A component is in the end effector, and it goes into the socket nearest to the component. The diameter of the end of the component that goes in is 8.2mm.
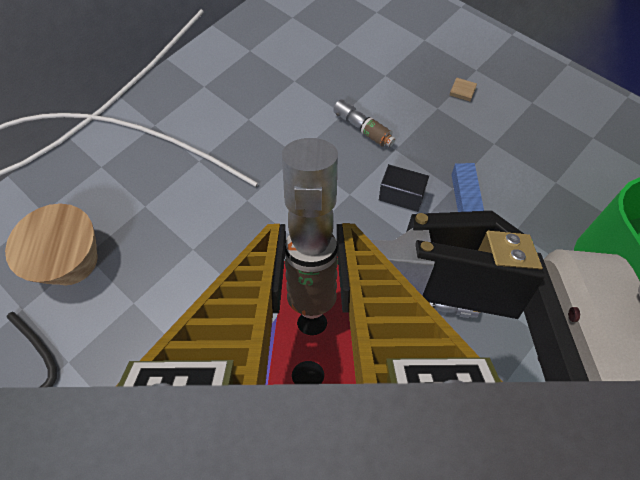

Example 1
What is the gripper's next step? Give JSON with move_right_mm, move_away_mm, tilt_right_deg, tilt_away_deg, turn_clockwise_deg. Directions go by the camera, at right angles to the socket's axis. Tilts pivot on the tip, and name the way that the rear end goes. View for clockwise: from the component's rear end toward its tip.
{"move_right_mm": 0.0, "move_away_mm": 0.5, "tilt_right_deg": 0, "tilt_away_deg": 0, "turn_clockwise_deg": 0}
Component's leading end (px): [311, 307]
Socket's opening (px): [312, 322]
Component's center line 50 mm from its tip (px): [310, 173]
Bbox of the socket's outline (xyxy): [297, 310, 327, 335]
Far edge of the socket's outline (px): [312, 310]
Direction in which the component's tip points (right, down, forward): [0.00, 0.71, 0.71]
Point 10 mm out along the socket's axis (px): [311, 302]
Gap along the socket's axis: 8 mm
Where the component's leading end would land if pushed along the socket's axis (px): [312, 324]
